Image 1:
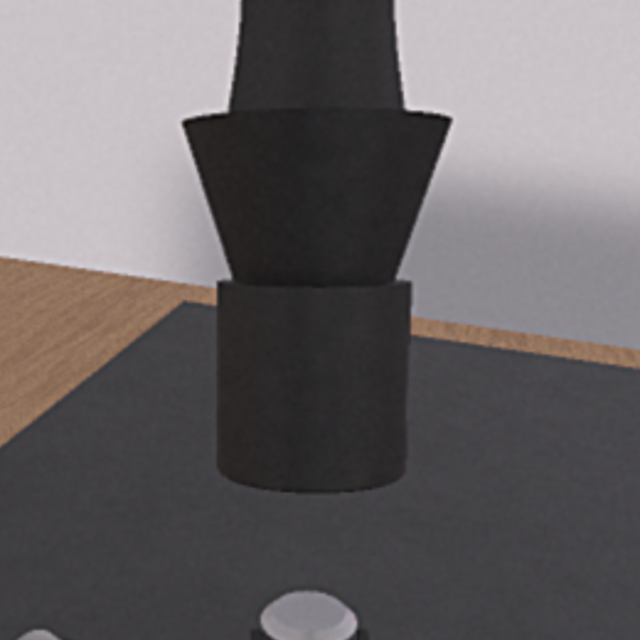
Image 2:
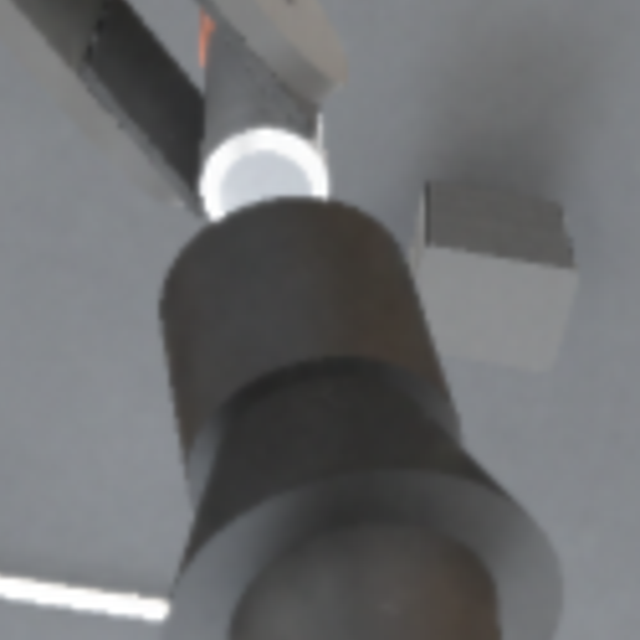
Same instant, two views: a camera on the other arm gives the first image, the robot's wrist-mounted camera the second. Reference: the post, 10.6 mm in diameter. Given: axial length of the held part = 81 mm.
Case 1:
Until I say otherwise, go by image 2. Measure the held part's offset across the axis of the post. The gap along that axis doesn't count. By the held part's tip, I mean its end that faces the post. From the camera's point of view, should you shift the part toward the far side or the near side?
The near side
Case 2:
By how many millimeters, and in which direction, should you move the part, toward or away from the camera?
2 mm toward the camera
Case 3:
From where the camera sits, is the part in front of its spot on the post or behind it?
behind
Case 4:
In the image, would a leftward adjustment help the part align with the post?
Yes
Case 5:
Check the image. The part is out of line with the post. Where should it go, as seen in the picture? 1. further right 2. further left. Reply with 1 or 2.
2
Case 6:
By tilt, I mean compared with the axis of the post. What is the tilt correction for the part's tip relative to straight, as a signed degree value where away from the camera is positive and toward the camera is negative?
+9°
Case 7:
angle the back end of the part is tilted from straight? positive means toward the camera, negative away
-9°
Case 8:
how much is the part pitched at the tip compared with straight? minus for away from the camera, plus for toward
+9°
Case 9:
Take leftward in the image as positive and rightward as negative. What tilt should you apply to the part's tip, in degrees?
-6°
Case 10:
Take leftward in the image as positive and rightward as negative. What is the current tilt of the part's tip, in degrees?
6°
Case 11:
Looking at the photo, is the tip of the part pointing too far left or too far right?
It's pointing too far left.
